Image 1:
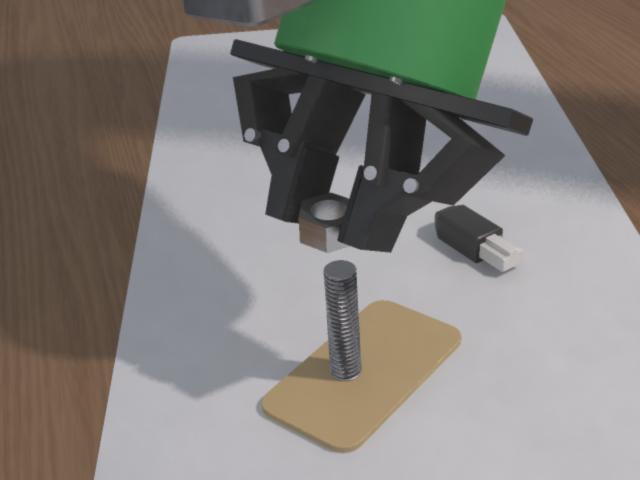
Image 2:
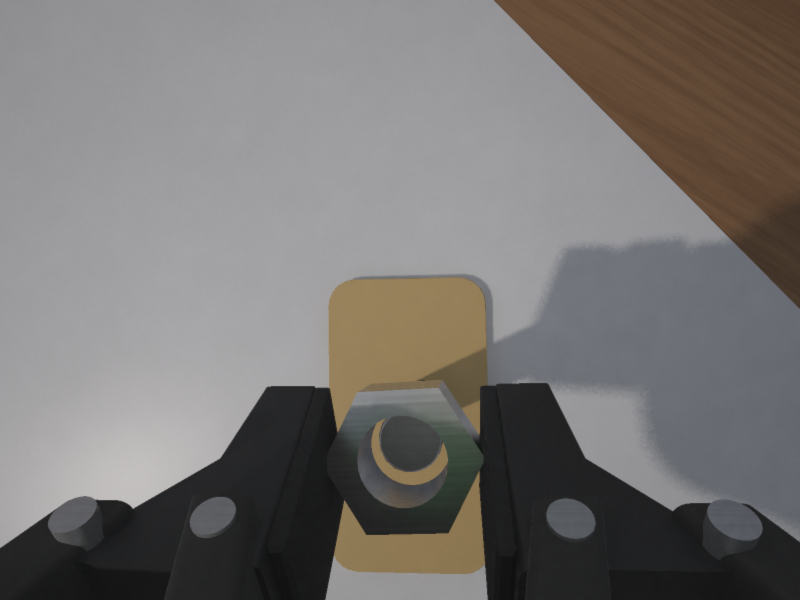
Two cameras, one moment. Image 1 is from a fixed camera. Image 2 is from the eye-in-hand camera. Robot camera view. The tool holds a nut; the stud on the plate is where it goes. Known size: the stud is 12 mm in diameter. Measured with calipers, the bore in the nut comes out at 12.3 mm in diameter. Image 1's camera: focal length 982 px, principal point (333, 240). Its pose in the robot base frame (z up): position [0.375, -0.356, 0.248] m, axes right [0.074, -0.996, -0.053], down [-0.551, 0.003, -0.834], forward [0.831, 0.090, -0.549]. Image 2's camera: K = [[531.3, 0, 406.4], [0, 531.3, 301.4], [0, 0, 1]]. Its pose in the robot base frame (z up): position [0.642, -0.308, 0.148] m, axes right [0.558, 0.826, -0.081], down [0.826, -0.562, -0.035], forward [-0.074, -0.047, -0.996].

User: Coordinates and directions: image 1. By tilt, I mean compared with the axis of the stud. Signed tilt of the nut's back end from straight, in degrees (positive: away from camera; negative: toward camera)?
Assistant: -2°
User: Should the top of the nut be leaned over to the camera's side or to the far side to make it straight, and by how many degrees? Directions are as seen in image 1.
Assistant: To the far side, 2 degrees.
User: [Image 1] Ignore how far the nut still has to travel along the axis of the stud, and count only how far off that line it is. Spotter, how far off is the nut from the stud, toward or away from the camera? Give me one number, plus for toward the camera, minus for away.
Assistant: +1.4 mm
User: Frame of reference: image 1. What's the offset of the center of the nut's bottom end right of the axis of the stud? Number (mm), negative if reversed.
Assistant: -2.8
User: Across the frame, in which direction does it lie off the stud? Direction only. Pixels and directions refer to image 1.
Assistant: left
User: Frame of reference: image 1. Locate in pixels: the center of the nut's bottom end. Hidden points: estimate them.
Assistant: (329, 234)
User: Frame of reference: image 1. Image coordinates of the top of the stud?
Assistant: (339, 268)
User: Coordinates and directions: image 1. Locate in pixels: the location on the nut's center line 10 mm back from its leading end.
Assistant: (328, 210)
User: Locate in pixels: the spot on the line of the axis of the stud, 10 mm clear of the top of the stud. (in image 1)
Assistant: (338, 245)
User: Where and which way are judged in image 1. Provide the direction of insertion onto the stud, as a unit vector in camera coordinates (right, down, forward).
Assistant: [0.05, 0.83, 0.55]
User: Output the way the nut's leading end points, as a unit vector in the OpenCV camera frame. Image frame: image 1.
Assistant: [0.02, 0.82, 0.57]
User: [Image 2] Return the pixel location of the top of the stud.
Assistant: (410, 440)
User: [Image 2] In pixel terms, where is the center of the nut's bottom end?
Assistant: (410, 444)
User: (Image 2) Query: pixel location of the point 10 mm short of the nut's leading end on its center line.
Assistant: (402, 461)
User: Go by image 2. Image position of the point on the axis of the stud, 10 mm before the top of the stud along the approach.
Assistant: (405, 454)
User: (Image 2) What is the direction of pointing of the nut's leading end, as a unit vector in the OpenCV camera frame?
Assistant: [0.12, 0.04, 0.99]
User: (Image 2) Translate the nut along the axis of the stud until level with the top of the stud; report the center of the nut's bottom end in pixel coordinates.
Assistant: (417, 424)
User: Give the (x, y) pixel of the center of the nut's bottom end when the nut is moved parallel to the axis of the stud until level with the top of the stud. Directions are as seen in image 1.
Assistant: (331, 271)
